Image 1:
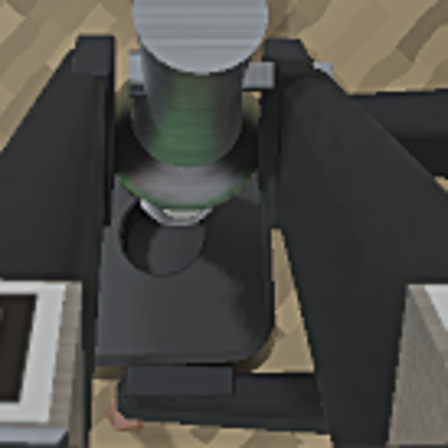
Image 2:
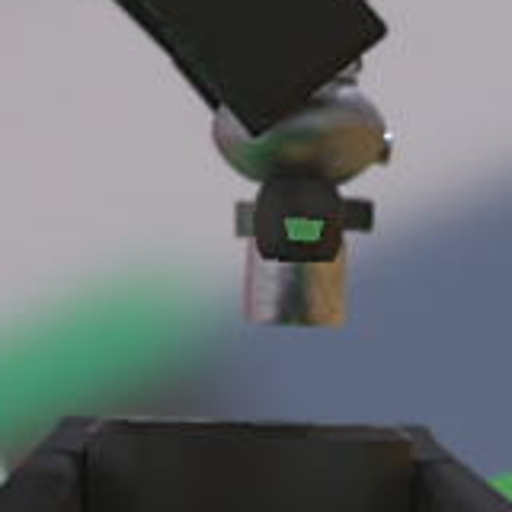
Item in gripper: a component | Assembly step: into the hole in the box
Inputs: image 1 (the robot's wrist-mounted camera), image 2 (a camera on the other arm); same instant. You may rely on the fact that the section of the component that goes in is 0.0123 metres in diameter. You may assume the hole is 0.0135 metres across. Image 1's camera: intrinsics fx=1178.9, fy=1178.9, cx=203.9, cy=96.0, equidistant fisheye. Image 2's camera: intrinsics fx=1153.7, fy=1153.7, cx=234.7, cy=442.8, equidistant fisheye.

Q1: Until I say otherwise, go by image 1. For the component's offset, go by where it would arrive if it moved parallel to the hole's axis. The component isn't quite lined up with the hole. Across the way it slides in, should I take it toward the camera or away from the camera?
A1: toward
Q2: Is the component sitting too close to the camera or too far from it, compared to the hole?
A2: Too far
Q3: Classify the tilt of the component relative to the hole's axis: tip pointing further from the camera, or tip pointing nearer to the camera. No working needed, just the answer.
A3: further
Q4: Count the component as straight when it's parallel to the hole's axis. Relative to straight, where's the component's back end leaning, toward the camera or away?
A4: It's leaning toward the camera.
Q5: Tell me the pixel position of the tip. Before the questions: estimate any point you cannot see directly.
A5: (177, 189)
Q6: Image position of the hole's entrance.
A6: (162, 233)
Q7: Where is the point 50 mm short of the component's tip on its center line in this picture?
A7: (195, 49)
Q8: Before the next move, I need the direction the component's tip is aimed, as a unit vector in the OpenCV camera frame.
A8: [-0.06, 0.39, 0.92]
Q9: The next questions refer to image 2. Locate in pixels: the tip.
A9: (293, 323)
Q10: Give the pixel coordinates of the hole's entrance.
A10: (263, 421)
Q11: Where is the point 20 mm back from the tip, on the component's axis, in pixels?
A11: (298, 162)
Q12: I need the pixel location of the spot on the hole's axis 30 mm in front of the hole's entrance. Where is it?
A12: (269, 187)
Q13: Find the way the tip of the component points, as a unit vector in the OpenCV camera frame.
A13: [-0.02, 0.99, 0.16]
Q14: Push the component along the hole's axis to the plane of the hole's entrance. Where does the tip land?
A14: (291, 422)
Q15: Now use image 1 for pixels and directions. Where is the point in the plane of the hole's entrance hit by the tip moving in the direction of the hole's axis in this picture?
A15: (184, 213)
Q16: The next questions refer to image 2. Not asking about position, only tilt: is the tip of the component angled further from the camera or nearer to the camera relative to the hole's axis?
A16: further
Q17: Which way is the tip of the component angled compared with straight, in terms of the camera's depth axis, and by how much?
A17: Away from the camera, 7°
